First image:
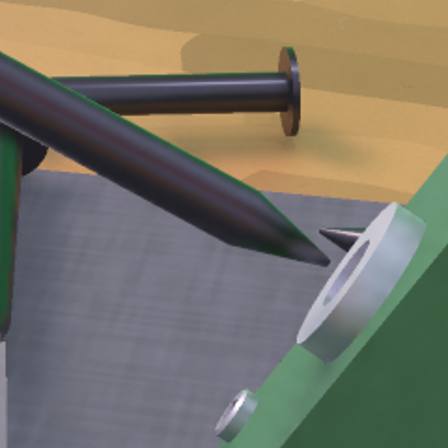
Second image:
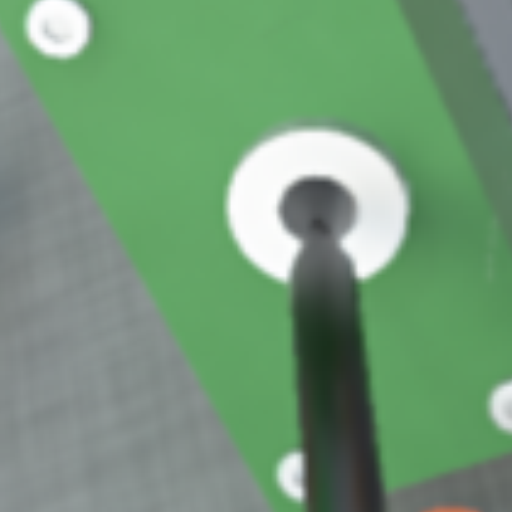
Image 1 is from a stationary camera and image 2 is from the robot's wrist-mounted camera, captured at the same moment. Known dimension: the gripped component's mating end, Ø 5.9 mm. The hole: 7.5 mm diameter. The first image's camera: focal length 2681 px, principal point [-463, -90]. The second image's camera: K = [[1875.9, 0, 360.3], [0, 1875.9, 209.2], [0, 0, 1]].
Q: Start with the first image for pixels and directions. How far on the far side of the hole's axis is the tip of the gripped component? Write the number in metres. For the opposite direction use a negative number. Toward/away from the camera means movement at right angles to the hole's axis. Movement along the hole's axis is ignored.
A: 0.0000
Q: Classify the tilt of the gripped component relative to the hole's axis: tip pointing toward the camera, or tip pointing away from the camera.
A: Away
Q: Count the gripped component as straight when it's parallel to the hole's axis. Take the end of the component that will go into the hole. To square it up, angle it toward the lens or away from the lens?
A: Toward the lens
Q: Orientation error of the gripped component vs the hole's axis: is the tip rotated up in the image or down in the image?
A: Up
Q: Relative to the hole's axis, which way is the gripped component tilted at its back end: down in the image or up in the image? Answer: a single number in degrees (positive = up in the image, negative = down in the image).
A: -6
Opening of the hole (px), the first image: [346, 272]
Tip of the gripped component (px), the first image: [328, 263]
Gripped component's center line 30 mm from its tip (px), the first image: [41, 108]
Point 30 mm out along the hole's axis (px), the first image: [73, 89]
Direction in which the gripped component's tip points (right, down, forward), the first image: [0.87, 0.47, -0.12]
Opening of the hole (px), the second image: [317, 211]
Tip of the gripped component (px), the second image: [317, 222]
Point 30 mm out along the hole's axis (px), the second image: [286, 398]
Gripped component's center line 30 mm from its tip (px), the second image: [336, 413]
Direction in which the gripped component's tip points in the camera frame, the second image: [-0.07, -0.48, 0.88]
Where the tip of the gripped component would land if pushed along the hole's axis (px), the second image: [319, 212]
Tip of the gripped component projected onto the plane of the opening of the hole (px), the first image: [344, 274]
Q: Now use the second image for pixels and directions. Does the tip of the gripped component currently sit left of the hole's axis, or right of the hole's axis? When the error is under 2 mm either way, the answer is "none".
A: none
